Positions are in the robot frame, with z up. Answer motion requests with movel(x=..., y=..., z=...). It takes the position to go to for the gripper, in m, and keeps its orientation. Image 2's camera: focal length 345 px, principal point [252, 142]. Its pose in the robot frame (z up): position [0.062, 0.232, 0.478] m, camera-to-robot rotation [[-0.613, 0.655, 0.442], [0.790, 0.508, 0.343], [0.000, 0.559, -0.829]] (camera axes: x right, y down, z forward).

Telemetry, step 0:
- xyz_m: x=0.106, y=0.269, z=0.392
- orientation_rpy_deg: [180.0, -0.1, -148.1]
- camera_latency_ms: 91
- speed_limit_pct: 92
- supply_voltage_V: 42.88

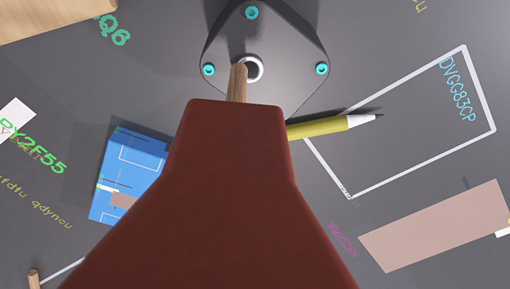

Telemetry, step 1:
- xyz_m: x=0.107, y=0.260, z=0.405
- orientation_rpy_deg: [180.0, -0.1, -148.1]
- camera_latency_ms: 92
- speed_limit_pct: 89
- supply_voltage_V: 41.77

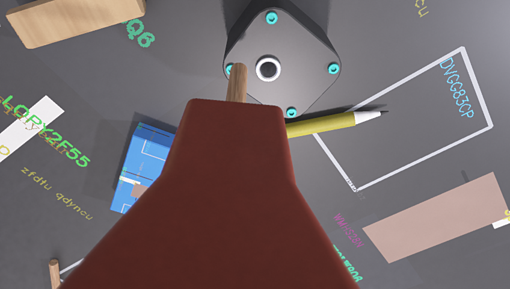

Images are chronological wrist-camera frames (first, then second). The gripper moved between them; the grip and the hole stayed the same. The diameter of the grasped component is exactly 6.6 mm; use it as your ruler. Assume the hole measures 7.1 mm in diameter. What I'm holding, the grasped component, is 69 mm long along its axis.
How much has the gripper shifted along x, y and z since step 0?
x=0.001, y=-0.009, z=0.013
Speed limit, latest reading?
89%
